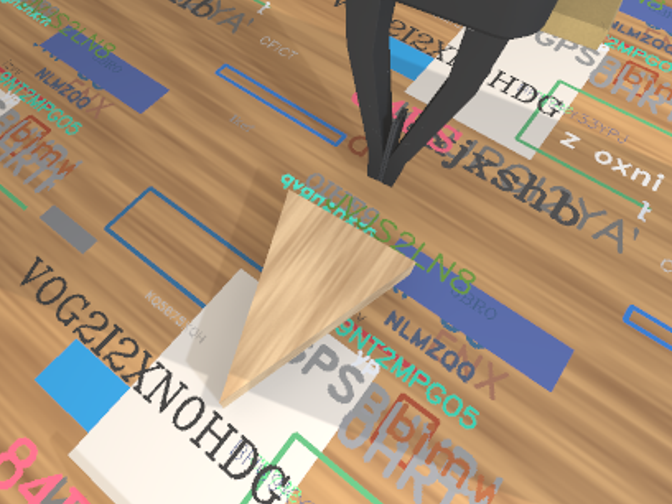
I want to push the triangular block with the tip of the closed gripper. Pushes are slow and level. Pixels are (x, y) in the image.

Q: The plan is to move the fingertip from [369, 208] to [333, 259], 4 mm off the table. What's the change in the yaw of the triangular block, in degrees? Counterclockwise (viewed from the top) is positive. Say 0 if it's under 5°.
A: 0
